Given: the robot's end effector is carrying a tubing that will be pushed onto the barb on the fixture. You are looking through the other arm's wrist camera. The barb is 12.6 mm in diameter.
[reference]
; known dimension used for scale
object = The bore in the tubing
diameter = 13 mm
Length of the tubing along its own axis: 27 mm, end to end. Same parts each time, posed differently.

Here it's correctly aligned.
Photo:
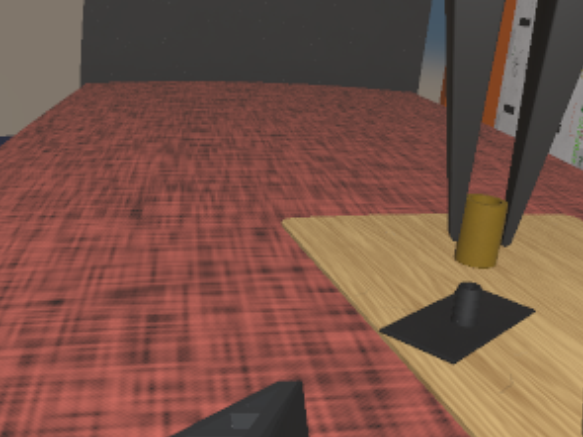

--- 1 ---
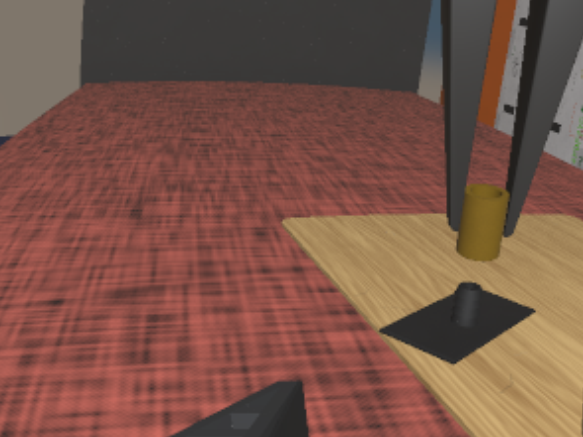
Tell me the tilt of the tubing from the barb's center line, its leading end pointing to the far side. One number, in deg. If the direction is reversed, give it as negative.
7
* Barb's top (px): (470, 286)
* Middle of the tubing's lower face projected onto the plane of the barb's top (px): (470, 288)

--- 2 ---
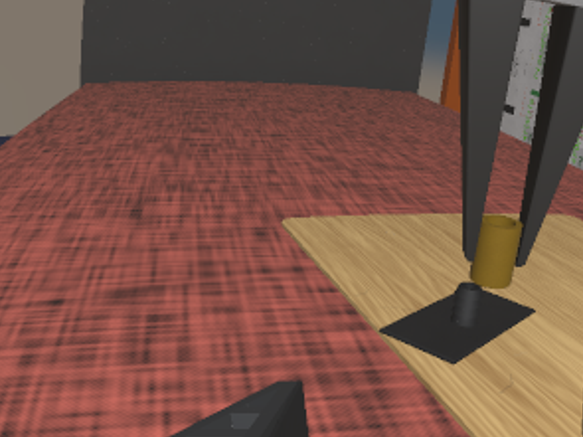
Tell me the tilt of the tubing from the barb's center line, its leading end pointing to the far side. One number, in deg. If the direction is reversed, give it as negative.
2
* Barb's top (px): (470, 286)
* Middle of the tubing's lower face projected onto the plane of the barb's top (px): (488, 287)
